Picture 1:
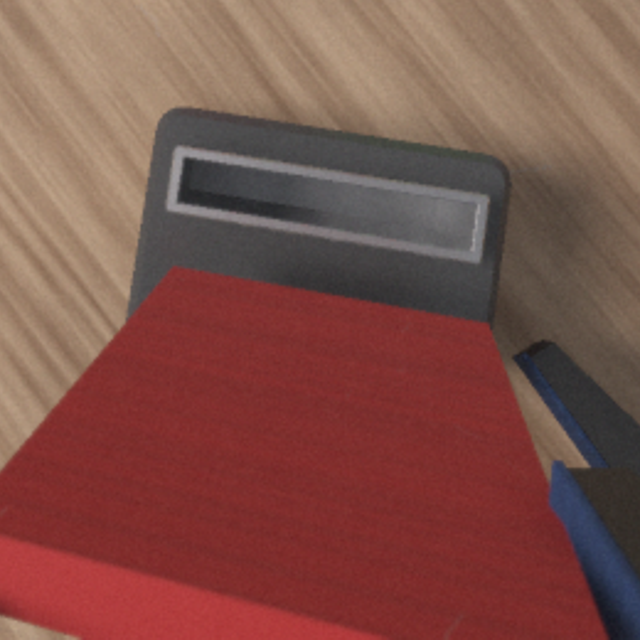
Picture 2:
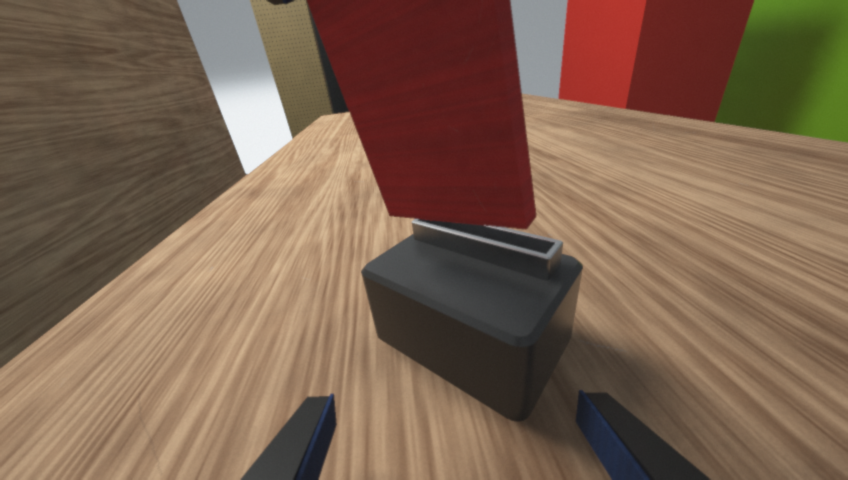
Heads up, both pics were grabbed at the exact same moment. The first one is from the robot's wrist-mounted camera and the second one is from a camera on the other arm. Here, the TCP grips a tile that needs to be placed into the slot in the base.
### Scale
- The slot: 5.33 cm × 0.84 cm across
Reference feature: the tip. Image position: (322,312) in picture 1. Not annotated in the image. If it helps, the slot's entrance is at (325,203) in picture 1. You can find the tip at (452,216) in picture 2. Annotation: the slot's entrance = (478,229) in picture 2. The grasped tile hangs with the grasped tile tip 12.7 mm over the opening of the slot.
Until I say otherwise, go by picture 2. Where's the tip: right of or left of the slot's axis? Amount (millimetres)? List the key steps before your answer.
Tip at (452,216), slot at (478,229)
Gap along the axis ≈ 12.7 mm
Pushed straight in, it lands at (454,250)
Its miss has a component of 24.8 px left
Scale that way ≈ 2.85 px/mm
Offset = 24.8 / 2.85 = 8.7 mm
So: Left, 8.7 mm

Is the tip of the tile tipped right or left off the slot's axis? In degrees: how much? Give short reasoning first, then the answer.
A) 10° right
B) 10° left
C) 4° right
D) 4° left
Tip at (452,216)
50 mm back along its center line: (402,35)
If it were straight, that would be at (438,27)
The difference has a component of 35.8 px left
At about 4.18 px/mm, that's 35.8 / 4.18 = 8.6 mm
Its back end leans asin(8.6 / 50) = 10° that way, so its tip points right
So: A

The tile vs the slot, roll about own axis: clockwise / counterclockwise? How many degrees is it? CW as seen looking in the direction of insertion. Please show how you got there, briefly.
Across its tip, its midline runs from (395,212) to (532,223)
Matched to the slot, that would run from (396,211) to (531,224)
So it's rolled about 1° counterclockwise
So: Counterclockwise, 1°

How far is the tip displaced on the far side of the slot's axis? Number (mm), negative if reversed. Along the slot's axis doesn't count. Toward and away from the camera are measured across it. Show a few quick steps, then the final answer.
Tip at (452,216), slot at (478,229)
Gap along the axis ≈ 12.7 mm
Pushed straight in, it lands at (454,250)
Its miss has a component of 19.9 px towards the camera
Scale that way ≈ 1.39 px/mm
Offset = 19.9 / 1.39 = 14.3 mm
So: -14.3

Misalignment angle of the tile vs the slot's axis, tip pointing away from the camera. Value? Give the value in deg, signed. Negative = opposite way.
2

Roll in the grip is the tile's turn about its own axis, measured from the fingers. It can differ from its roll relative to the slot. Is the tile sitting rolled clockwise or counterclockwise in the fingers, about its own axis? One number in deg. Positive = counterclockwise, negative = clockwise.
-8
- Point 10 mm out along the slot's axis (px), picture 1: (330,209)
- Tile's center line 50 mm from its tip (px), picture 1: (295,457)
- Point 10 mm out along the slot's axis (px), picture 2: (477,205)
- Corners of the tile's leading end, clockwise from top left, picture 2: (389,216), (401,207), (536,217), (527,230)
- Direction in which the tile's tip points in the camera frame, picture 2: [0.29, 0.83, 0.49]
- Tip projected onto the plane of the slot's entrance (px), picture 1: (316,297)
